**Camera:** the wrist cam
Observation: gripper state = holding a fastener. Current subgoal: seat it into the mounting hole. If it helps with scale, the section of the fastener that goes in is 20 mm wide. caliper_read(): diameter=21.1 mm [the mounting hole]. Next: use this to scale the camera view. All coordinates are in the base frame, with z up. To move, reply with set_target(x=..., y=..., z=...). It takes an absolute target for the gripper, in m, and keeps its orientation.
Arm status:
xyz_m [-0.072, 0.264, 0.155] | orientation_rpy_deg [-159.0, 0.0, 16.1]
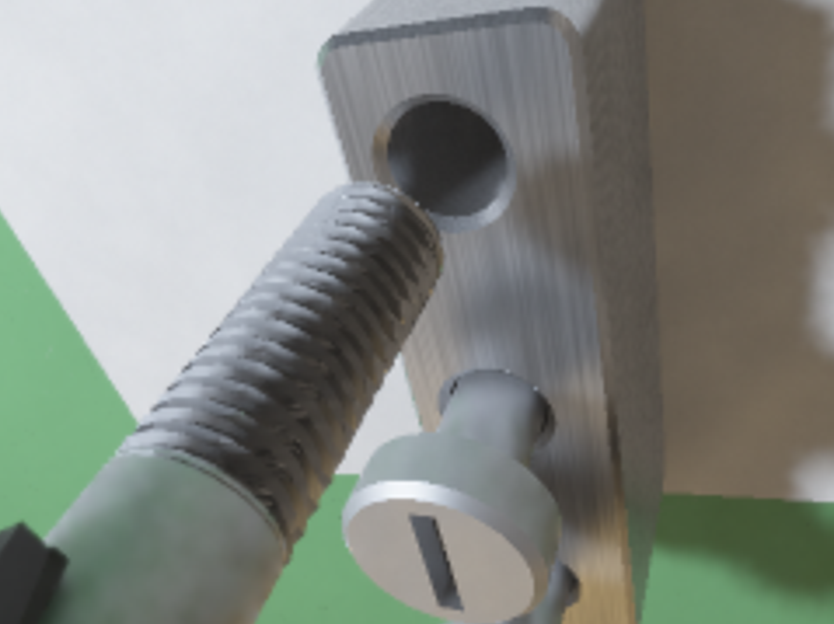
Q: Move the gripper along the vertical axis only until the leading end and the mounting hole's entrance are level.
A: set_target(x=-0.072, y=0.264, z=0.125)

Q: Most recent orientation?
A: [-159.0, 0.0, 16.1]
